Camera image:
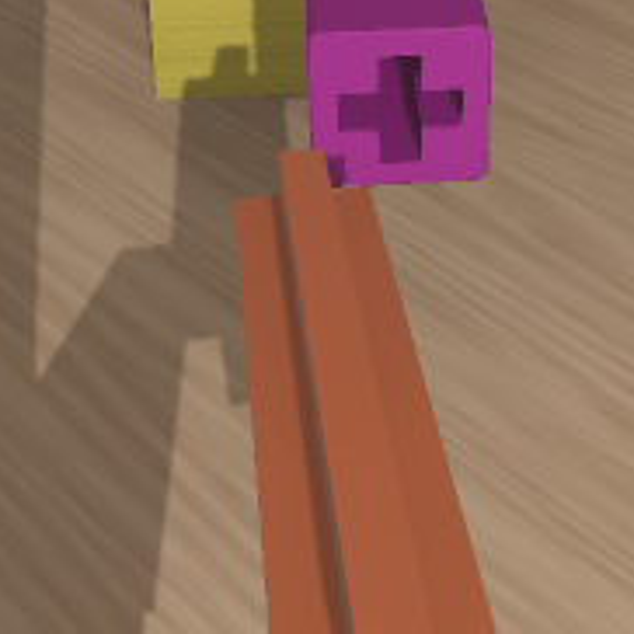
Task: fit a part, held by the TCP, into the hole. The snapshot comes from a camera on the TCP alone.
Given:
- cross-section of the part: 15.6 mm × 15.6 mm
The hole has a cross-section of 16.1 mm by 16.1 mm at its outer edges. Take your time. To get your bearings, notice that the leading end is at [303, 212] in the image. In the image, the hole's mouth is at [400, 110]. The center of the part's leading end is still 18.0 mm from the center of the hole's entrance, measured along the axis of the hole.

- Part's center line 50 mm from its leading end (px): [356, 507]
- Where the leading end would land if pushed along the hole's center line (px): [302, 122]
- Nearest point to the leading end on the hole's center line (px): [411, 198]
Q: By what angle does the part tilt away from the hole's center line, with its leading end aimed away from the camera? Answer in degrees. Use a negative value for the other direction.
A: 10
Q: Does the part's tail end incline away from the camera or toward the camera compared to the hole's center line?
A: Toward
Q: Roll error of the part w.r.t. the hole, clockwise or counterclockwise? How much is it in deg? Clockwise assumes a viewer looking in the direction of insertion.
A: 0°
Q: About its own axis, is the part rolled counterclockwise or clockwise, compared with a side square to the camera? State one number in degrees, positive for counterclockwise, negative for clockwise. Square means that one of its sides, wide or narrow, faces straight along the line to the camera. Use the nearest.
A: -7
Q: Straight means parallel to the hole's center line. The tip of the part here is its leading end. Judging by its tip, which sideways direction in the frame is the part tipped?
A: Left
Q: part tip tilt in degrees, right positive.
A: -5
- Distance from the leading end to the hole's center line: 12.7 mm
